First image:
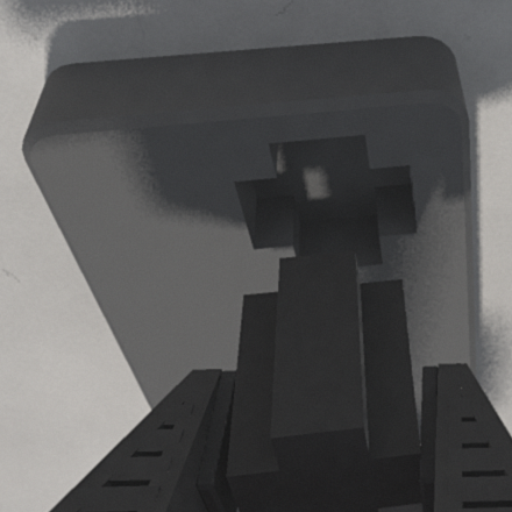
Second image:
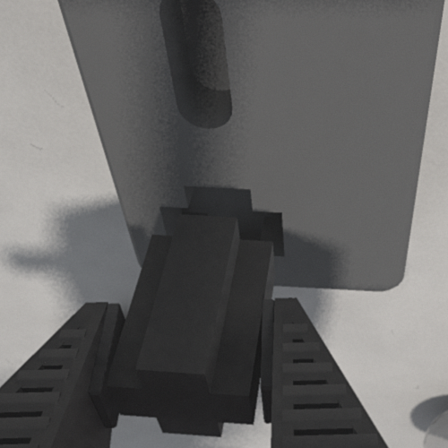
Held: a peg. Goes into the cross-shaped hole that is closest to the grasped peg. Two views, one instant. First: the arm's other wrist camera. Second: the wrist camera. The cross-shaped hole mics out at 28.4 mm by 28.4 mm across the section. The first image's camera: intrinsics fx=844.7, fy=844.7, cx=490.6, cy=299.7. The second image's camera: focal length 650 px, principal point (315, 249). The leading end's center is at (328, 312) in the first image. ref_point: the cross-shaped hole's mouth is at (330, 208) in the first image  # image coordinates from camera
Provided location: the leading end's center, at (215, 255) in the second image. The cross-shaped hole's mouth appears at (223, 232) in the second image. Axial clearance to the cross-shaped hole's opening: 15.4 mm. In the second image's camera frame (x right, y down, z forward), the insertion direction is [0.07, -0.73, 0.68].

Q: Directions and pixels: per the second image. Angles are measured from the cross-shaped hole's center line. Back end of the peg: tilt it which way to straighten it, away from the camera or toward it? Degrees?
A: Toward the camera, 3°
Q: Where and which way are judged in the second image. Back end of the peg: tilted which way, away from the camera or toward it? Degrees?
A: Away from the camera, 3°
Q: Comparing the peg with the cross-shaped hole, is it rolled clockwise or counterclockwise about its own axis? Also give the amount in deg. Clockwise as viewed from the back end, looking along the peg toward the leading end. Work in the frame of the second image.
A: 1° clockwise
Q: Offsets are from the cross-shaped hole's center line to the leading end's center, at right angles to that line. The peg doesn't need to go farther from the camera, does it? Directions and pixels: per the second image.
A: Yes, it does.
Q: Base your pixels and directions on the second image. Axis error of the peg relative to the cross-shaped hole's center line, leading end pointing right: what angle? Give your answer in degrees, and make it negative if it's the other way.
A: -1
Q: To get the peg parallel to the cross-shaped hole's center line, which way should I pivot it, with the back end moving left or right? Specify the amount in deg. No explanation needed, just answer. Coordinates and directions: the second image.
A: 1° left
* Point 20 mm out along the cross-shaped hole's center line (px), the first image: (332, 294)
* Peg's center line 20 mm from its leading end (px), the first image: (329, 407)
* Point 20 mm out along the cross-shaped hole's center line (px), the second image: (208, 298)
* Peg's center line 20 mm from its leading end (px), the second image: (197, 336)
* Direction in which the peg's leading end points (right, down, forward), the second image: [0.08, -0.77, 0.63]
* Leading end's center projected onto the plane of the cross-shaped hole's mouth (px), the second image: (227, 205)
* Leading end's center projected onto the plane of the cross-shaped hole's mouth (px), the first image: (327, 248)
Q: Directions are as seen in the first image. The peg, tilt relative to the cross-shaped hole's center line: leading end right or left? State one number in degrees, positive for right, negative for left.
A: 0
